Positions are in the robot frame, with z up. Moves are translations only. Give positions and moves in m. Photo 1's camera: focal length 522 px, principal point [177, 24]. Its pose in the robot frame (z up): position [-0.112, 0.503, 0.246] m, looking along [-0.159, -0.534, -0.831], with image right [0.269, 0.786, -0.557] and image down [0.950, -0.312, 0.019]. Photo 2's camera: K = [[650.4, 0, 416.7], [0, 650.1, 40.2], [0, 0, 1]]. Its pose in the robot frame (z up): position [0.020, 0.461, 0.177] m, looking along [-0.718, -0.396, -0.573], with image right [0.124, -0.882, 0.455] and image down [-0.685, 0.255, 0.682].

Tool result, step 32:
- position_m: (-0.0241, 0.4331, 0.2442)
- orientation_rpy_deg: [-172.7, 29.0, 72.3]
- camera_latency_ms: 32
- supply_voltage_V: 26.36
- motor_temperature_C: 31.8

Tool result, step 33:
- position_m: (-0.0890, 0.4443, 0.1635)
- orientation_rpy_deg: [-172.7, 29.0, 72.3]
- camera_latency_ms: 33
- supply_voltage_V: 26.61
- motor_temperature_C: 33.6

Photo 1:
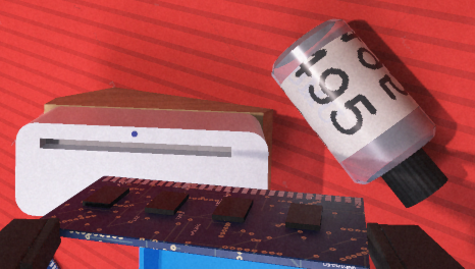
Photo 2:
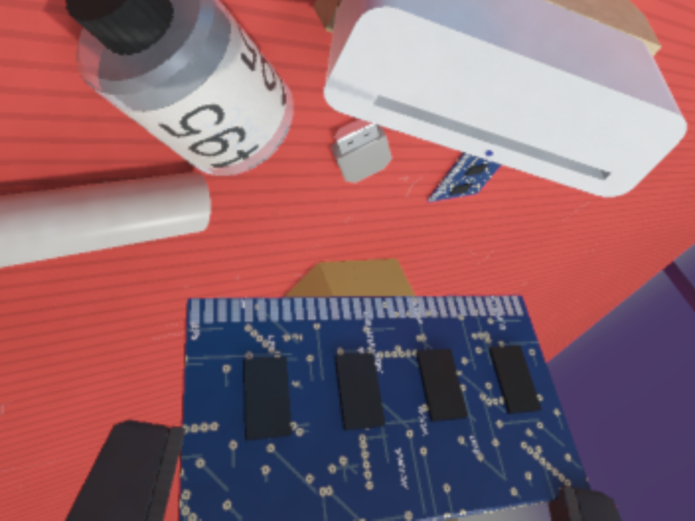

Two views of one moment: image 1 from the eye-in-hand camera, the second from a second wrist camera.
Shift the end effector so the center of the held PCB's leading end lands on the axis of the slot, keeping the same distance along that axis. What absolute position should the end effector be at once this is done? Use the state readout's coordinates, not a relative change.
(-0.0940, 0.4194, 0.1774)
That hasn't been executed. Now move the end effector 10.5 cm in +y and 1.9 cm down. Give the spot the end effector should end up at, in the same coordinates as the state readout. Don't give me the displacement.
(-0.0890, 0.5493, 0.1445)
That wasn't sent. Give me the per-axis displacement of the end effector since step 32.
(-0.0649, 0.0112, -0.0807)
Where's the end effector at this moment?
(-0.0890, 0.4443, 0.1635)
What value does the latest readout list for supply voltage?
26.61 V
